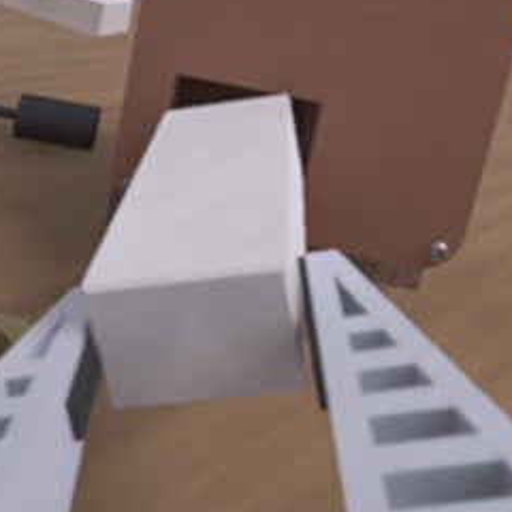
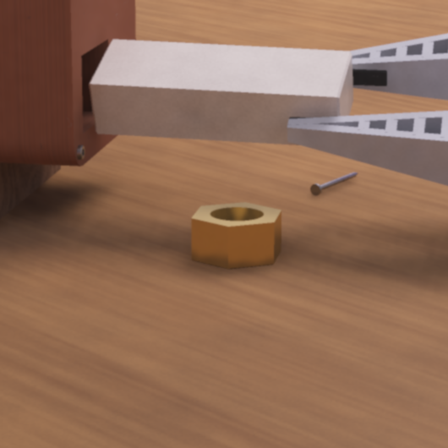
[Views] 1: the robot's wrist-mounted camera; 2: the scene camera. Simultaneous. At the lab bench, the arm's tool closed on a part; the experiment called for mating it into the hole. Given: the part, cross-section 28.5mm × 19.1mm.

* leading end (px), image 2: (103, 85)
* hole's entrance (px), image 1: (238, 138)
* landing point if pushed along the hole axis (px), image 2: (95, 85)
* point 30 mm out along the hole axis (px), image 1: (235, 188)
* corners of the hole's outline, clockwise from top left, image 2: (81, 55), (108, 38), (109, 112), (83, 133)
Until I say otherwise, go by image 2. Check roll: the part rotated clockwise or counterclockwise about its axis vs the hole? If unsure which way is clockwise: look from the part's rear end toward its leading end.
counterclockwise
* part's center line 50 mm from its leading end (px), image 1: (215, 237)
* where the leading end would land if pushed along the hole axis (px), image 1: (234, 137)
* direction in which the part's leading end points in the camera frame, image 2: [-0.99, -0.06, 0.11]
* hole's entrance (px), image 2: (95, 85)
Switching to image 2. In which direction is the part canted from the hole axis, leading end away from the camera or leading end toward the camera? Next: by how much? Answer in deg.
away, 2 deg
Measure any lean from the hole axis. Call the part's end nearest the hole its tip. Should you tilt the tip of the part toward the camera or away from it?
toward
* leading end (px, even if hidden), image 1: (233, 141)
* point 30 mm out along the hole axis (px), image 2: (185, 89)
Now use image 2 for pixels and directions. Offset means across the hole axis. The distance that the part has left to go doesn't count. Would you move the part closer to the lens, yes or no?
No
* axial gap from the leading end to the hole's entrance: 2.7 mm
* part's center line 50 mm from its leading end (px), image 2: (251, 93)
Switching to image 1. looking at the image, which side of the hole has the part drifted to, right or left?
left
